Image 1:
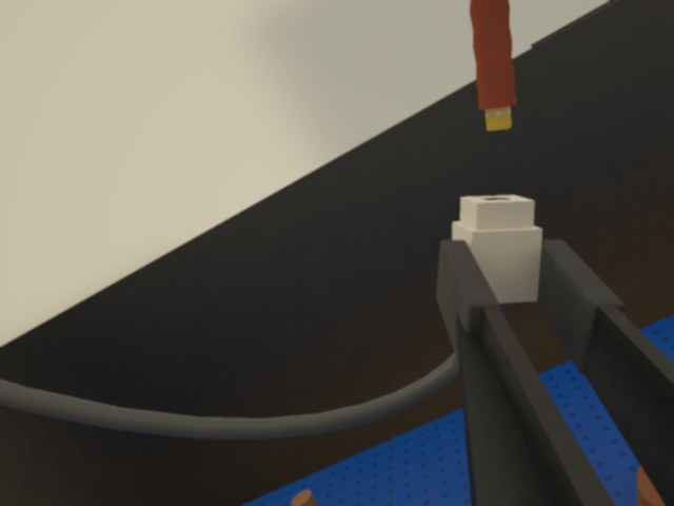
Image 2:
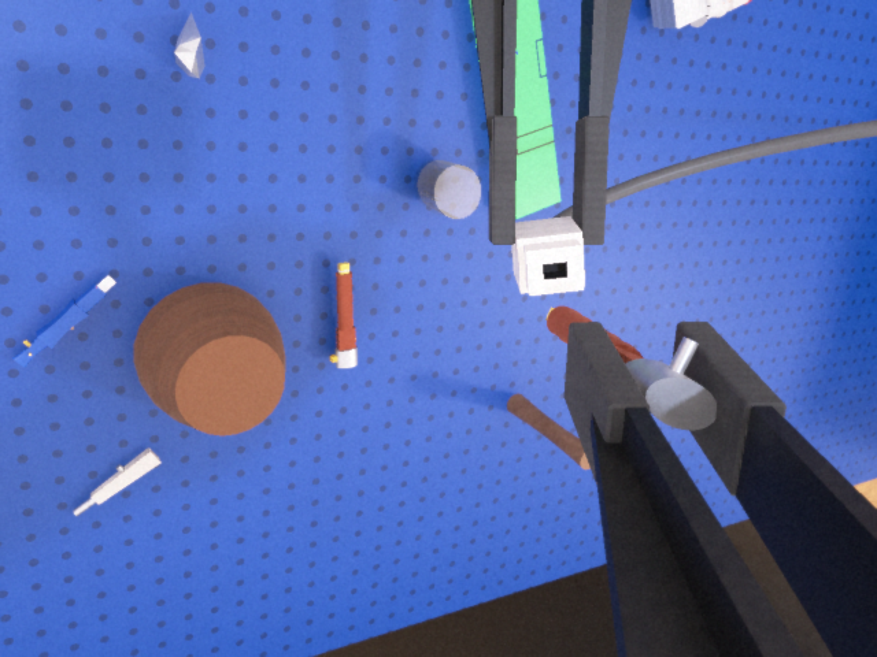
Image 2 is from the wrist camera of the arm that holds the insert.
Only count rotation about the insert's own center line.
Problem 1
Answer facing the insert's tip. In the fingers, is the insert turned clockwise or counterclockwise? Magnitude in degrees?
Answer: Counterclockwise, 24°

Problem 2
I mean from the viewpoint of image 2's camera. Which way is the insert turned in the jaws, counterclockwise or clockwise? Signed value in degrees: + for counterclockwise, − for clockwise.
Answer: -24

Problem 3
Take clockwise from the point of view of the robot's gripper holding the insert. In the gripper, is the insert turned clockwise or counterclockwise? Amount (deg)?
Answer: Clockwise, 24°
